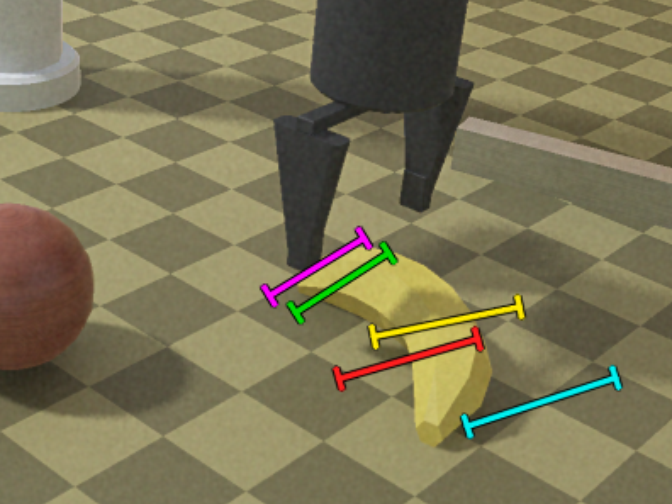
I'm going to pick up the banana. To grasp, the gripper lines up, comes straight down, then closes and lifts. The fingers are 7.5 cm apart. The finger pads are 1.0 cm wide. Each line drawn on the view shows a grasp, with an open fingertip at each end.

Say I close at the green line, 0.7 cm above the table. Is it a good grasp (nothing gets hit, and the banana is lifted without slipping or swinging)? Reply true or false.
true
